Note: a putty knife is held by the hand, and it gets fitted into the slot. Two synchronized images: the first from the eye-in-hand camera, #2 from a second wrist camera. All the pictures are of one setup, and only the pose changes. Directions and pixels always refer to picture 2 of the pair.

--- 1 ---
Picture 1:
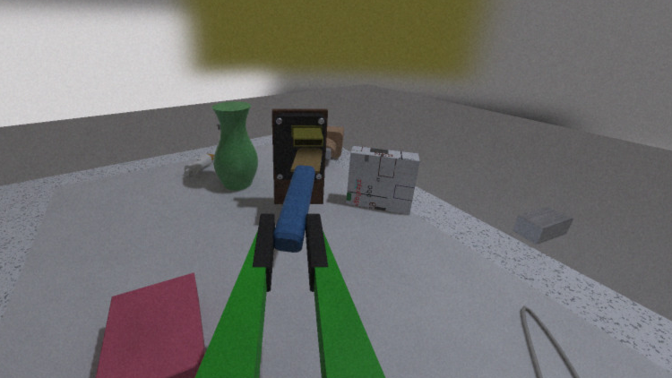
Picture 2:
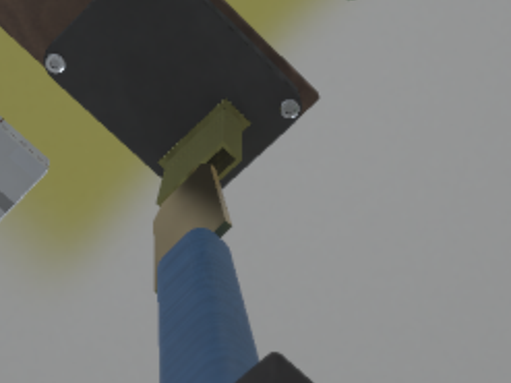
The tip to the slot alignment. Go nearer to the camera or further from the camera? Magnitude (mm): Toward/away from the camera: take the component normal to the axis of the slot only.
0.6 mm further
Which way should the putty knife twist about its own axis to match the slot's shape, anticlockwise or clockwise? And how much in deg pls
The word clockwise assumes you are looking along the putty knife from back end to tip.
0 degrees
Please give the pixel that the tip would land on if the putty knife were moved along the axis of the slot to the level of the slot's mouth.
[184, 177]

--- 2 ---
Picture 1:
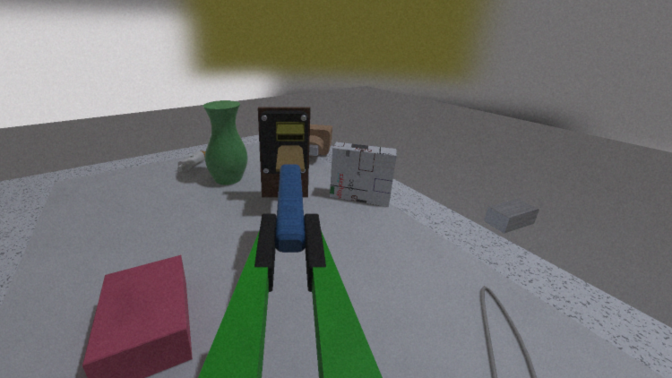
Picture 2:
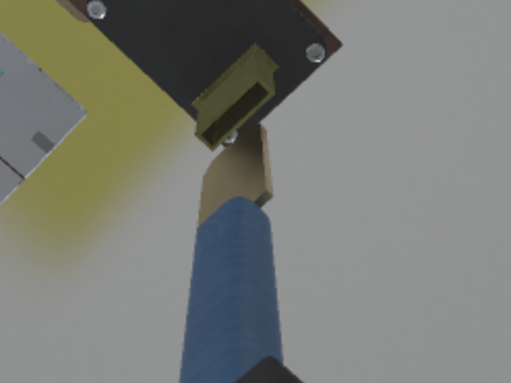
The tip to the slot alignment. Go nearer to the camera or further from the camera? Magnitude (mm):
0.0 mm
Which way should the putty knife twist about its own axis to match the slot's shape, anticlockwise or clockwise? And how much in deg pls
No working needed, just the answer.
0 degrees
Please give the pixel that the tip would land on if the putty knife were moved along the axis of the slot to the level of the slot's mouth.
[234, 114]

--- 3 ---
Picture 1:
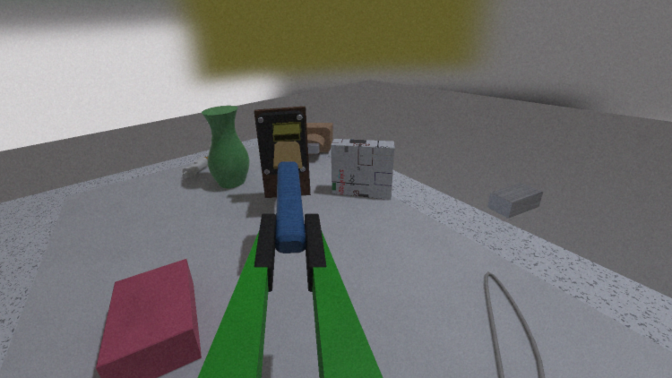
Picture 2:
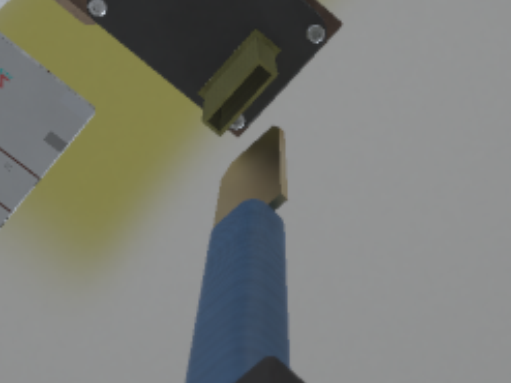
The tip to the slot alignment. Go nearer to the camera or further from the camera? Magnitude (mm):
4.8 mm nearer
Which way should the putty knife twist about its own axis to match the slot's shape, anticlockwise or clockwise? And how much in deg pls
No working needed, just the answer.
4 degrees anticlockwise
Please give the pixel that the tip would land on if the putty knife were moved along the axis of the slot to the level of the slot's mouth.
[251, 112]
